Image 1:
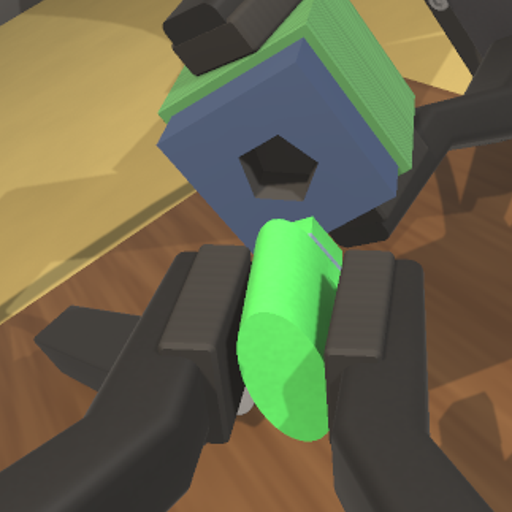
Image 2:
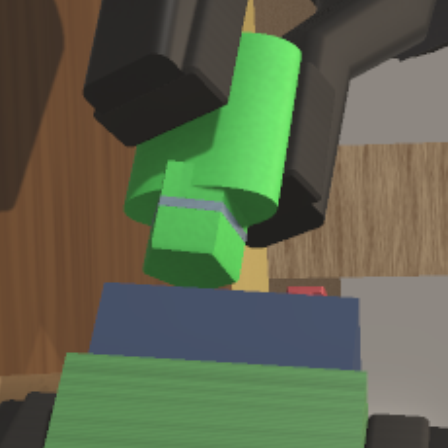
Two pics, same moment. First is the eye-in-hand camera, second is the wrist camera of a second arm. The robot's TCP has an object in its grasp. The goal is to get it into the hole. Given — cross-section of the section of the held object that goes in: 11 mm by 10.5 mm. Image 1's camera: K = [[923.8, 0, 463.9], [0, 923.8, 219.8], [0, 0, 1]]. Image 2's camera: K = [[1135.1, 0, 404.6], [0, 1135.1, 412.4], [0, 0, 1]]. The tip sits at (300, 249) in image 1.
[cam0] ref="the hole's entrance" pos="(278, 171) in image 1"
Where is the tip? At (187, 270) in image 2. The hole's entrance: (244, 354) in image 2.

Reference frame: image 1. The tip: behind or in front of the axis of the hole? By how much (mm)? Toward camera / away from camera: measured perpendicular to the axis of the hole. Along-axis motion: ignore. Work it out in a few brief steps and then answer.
Image 1: tip at (300, 249), hole at (278, 171)
Image 2: tip at (187, 270), hole at (244, 354)
Let g be the gap along the axis, d the offset away from image 1's camera, and s the offset to the right in image 1
s ≈ 5.7 mm
In image 1 it looks 9.7 mm out along the axis: 0.52 g + 0.85 d - 0.03 s = 9.7
In image 2 it looks 8.2 mm out along the axis: 0.87 g - 0.43 d + 0.26 s = 8.2
Solving: g = 10.3 mm, d = 5.3 mm
Answer: 5.3 mm behind

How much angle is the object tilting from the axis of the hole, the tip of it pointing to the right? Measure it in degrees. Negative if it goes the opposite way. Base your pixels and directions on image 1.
-3

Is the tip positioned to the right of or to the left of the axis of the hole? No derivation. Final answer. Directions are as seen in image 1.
right

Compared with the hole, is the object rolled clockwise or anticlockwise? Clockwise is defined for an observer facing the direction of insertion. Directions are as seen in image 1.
clockwise

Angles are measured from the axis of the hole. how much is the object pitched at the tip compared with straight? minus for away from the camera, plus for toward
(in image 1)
-6°

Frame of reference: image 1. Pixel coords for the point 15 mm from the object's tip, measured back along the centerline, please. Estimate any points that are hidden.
(294, 309)

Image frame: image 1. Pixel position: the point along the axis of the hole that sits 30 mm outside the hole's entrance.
(242, 298)

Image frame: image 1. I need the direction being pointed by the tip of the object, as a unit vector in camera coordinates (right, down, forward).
[-0.10, -0.47, 0.88]

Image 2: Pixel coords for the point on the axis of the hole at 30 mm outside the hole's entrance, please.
(276, 139)

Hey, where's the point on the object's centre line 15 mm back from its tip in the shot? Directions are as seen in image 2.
(209, 157)

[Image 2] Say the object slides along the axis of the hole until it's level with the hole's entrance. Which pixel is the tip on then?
(173, 350)

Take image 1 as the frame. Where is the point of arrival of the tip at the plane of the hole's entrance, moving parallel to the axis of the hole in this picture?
(309, 209)

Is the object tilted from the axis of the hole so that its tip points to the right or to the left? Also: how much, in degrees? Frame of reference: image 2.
0°
